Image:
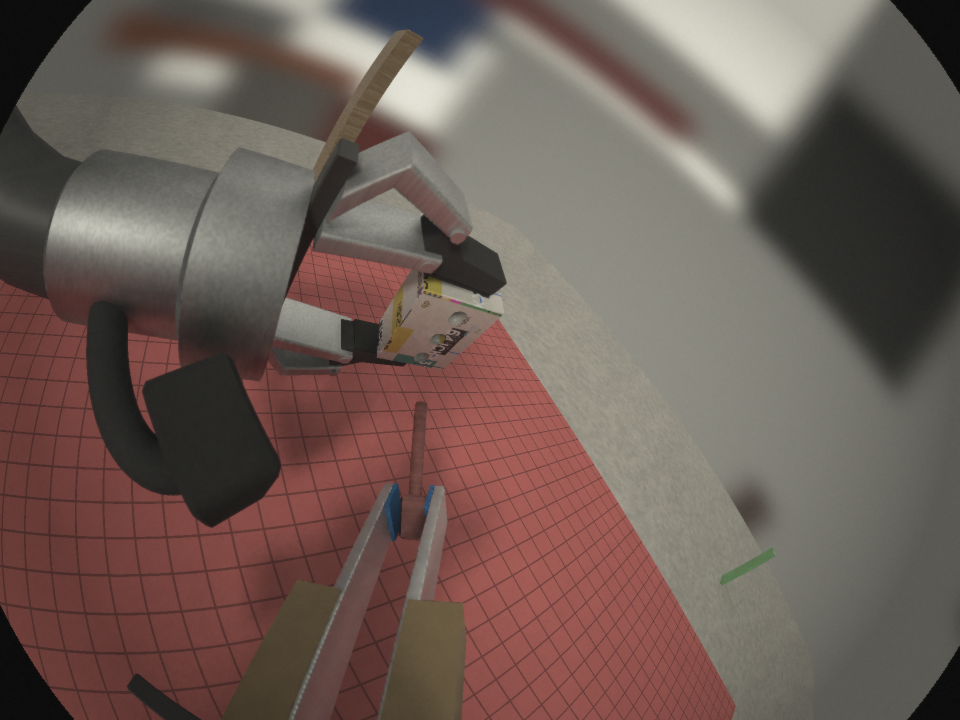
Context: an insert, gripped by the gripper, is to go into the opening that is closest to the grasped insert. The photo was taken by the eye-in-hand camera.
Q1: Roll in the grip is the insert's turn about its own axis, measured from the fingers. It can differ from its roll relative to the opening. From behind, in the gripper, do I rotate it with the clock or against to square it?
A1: against
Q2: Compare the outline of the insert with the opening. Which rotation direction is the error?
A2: Counterclockwise
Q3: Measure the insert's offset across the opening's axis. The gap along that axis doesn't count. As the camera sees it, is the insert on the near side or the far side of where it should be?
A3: the far side
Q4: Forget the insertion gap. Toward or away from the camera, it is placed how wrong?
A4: Too far away from the camera
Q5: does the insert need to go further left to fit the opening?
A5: no
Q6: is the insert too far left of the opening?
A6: yes
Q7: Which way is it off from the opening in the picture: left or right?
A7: Left
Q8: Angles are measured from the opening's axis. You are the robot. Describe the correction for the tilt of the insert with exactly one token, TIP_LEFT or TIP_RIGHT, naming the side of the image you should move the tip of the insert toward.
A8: TIP_LEFT
